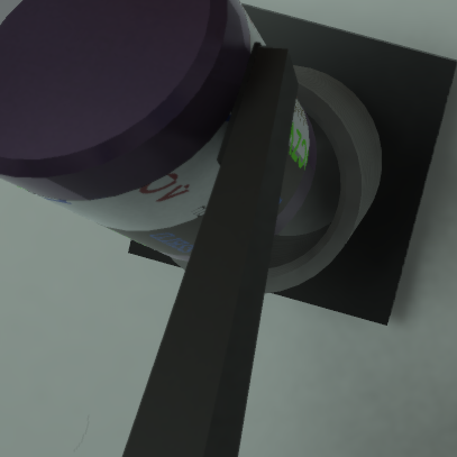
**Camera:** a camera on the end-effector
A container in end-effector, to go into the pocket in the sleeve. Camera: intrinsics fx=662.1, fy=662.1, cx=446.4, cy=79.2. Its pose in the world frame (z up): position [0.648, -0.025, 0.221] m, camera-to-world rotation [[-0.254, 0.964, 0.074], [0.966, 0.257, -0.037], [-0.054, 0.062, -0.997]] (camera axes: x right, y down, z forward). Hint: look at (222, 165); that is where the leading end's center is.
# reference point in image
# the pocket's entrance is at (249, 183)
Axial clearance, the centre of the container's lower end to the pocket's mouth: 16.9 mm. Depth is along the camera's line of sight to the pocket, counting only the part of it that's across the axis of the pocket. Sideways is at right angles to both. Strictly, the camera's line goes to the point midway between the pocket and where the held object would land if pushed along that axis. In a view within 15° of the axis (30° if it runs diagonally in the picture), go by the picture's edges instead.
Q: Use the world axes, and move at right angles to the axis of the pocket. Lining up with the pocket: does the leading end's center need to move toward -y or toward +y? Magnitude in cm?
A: 0.3 cm +y

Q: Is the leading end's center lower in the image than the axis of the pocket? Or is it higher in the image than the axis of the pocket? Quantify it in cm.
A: 0.7 cm higher

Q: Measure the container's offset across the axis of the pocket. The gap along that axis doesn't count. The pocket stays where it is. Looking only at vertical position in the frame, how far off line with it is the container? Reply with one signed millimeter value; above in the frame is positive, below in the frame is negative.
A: +7 mm

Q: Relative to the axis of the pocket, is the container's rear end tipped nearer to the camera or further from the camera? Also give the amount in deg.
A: 16 deg nearer

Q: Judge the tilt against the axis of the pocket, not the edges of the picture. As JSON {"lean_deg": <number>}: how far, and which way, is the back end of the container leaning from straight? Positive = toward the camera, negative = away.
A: {"lean_deg": 16}

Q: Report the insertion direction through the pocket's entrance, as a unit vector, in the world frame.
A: [0.00, 0.00, -1.00]

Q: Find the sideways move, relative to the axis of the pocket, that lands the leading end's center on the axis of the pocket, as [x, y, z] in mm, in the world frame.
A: [7.7, 2.6, 0.0]

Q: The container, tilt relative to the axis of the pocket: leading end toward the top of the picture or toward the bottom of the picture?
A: down

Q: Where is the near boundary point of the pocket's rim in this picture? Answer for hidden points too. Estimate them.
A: (327, 140)

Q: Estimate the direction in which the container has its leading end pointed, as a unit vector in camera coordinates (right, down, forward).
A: [0.04, 0.43, 0.90]

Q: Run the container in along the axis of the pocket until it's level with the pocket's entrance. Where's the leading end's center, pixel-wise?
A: (246, 153)
